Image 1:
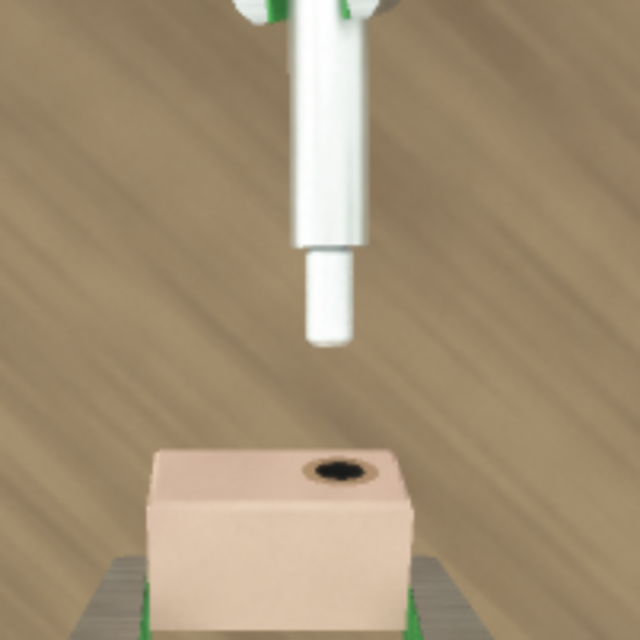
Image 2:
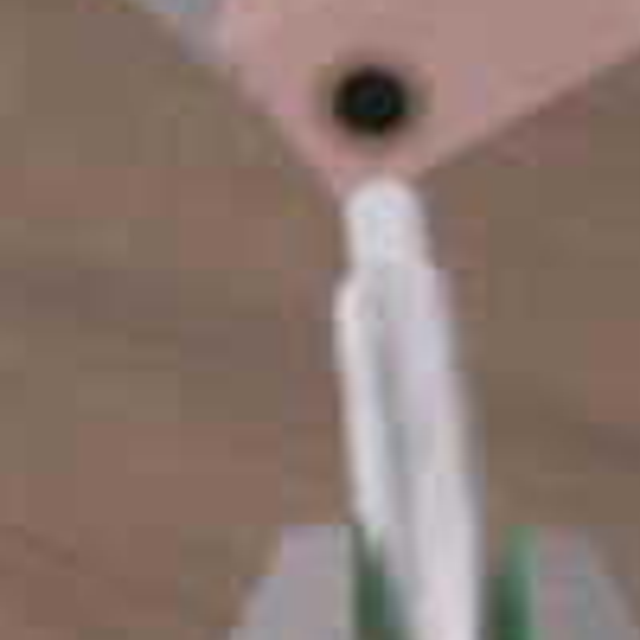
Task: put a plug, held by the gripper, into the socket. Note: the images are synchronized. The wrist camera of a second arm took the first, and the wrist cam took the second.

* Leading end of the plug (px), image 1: (329, 345)
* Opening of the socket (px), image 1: (340, 471)
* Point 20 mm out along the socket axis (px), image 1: (347, 304)
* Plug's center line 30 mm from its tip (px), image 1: (329, 66)
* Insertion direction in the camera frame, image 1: [0.00, 0.90, 0.44]
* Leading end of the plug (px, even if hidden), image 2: (383, 202)
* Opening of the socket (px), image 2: (371, 102)
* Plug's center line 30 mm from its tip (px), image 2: (422, 512)
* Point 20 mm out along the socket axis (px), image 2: (350, 241)
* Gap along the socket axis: 15.0 mm
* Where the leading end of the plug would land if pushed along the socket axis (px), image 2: (396, 101)
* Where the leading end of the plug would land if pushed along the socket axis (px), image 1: (325, 468)

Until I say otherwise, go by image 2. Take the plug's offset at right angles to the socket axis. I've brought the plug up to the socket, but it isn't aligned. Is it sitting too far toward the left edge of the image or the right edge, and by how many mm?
The right edge, 1.9 mm

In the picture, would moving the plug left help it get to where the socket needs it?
Yes

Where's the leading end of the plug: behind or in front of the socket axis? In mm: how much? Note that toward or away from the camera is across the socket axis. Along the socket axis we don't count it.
In front, 0.4 mm

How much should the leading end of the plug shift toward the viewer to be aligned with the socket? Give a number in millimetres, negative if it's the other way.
-0.4

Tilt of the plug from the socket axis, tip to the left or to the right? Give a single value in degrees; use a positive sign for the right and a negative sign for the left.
-10

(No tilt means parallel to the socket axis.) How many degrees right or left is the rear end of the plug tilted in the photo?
10° right.

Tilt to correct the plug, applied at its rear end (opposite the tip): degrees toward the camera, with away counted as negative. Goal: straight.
9°

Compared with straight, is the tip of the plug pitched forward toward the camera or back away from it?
The tip is pitched forward toward the camera.

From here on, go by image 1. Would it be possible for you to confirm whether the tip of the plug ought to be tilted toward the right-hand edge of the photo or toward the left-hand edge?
It ought to be tilted toward the left-hand edge.

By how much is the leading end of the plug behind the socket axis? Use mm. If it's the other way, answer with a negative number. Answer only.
0.8

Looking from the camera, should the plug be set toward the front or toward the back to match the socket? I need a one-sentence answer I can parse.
It should be set toward the front.
